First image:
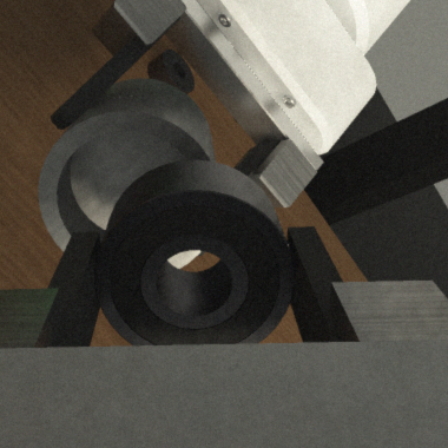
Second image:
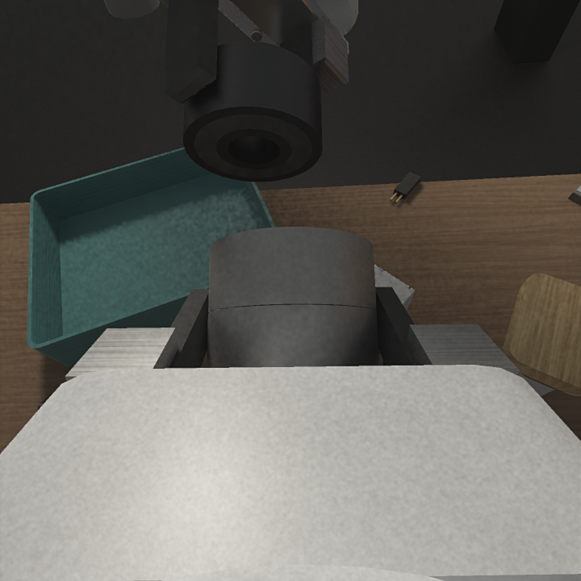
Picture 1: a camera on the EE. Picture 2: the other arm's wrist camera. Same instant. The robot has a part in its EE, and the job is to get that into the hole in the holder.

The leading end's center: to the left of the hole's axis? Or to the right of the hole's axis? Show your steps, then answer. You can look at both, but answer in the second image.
Leading end at (254, 151), hole at (291, 253)
Gap along the axis ≈ 28.4 mm
Pushed straight in, it lands at (253, 240)
Its miss has a component of 38.2 px to the left
Scale that way ≈ 3.21 px/mm
Offset = 38.2 / 3.21 = 11.9 mm
So: Left

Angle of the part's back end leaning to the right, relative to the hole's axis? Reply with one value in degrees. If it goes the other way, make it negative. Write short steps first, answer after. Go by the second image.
Leading end at (254, 151)
10 mm back along its center line: (254, 121)
If it were straight, that would be at (254, 121)
The difference has a component of 0.0 px to the right
At about 3.23 px/mm, that's 0.0 / 3.23 = 0.0 mm
Its back end leans asin(0.0 / 10) = 0° that way
So: 0

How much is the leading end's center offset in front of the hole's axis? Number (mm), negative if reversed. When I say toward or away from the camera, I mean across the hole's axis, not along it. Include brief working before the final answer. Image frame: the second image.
The second image: leading end at (254, 151), hole at (291, 253)
The first image: leading end at (193, 243), hole at (129, 202)
Let g be the gap along the axis, d the offset away from the second image's camera, and s the offset to the right in the second image
s ≈ -11.9 mm
In the second image it looks 31.2 mm out along the axis: 0.97 g - 0.26 d - 0.01 s = 31.2
In the first image it looks 5.6 mm out along the axis: 0.39 g + 0.8 d - 0.46 s = 5.6
Solving: g = 28.4 mm, d = -13.7 mm
So: 13.7

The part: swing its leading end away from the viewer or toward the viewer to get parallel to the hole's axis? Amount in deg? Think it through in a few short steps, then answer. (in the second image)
Leading end at (254, 151)
10 mm back along its center line: (254, 121)
If it were straight, that would be at (254, 121)
The difference has a component of 0.0 px away from the viewer
At about 1.99 px/mm, that's 0.0 / 1.99 = 0.0 mm
Its back end leans asin(0.0 / 10) = 0° that way
So: 0°
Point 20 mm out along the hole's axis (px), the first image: (121, 231)
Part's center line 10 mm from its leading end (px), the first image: (193, 263)
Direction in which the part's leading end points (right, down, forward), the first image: [0.01, -0.42, 0.91]
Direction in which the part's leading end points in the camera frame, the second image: [0.01, 0.98, -0.18]
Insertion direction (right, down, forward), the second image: [0.01, 0.98, -0.18]
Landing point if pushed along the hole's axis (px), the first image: (192, 199)
